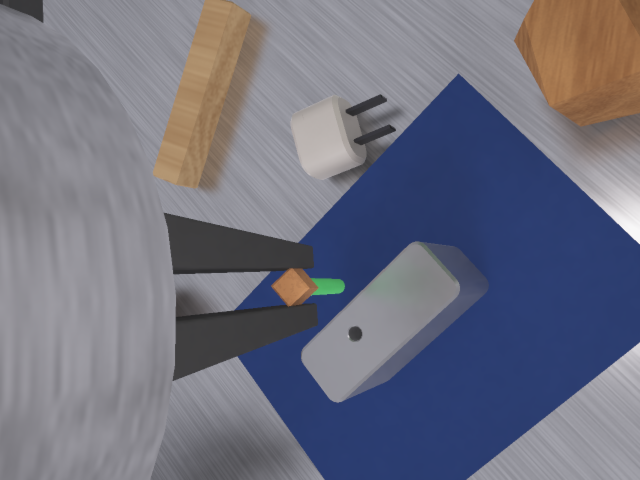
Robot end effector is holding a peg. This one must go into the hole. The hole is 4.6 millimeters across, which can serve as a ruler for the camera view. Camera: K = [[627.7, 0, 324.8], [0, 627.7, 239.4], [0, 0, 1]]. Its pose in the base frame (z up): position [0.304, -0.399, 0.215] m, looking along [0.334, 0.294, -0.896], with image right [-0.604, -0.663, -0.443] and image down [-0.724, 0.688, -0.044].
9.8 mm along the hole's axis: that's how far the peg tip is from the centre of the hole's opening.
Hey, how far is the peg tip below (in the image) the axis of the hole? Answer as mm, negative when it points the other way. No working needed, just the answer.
-15.2
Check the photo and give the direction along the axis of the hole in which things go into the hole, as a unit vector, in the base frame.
[0.00, 0.00, -1.00]
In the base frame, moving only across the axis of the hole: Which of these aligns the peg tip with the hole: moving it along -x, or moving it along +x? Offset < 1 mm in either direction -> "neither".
-x
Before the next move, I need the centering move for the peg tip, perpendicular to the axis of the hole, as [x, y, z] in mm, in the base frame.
[-12.1, 9.2, 0.0]
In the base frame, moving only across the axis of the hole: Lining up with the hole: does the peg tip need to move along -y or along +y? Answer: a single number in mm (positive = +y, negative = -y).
9.2
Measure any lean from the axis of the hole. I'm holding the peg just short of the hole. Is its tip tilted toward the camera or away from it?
Away from the camera.
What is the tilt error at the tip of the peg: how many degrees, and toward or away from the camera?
11.4° away from the camera
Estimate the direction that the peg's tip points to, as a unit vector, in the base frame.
[0.12, 0.16, -0.98]
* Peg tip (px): (337, 286)
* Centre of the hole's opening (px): (354, 333)
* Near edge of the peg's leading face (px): (344, 285)
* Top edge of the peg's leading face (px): (336, 279)
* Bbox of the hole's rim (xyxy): [348, 326, 361, 341]
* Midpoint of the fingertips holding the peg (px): (298, 286)
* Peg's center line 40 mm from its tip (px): (298, 286)
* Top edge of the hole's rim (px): (353, 326)
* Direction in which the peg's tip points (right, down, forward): [0.26, 0.07, 0.96]
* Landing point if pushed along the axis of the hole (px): (350, 285)
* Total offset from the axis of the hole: 15.2 mm
